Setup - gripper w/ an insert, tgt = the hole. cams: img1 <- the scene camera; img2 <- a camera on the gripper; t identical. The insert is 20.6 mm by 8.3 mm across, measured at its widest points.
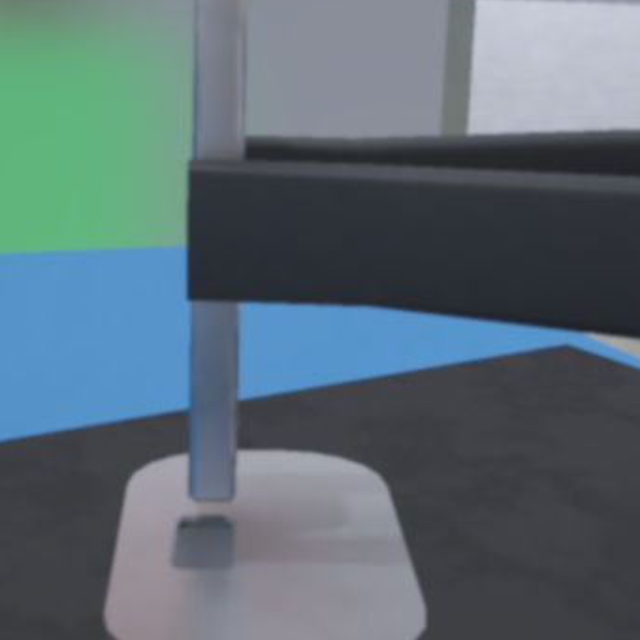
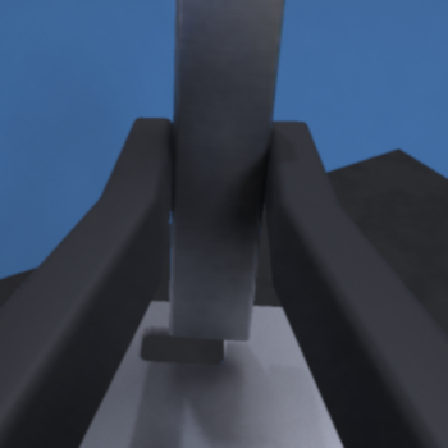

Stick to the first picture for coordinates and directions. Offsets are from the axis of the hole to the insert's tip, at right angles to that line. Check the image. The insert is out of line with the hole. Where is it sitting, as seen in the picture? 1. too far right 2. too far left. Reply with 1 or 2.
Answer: 1
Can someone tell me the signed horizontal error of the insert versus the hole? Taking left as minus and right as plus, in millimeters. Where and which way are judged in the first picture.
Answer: +1.3 mm
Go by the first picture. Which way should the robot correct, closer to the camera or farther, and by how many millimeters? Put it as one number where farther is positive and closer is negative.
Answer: -7.1 mm
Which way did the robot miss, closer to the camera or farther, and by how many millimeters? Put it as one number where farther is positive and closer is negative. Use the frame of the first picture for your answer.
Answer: +7.1 mm
